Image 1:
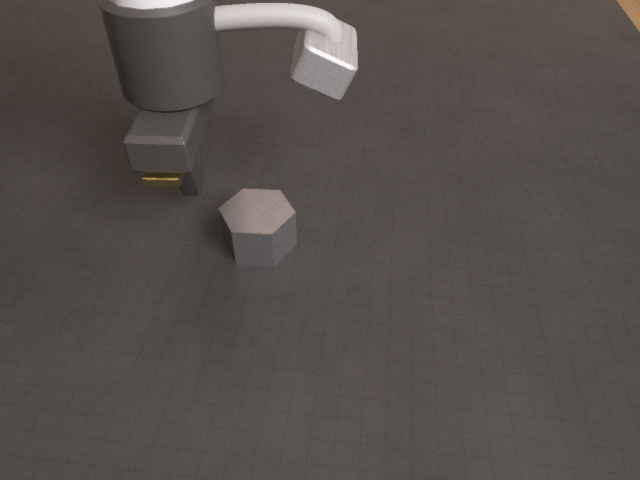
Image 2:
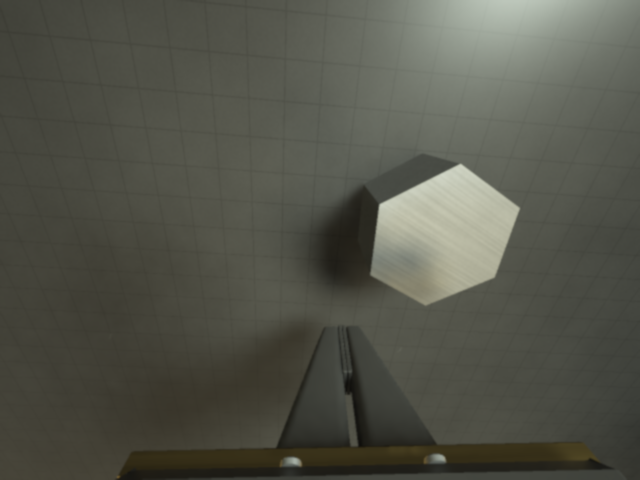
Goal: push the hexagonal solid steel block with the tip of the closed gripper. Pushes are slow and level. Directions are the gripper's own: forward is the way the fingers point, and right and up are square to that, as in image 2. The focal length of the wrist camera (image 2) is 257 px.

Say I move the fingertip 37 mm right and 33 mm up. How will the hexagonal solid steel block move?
It slides, and turns counterclockwise by about 35° (seen from above).

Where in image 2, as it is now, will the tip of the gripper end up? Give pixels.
[437, 271]

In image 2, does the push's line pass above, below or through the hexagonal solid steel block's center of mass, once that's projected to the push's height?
Below it

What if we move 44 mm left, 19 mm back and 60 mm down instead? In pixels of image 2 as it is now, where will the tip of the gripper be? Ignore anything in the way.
[248, 463]

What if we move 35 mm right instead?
[418, 334]
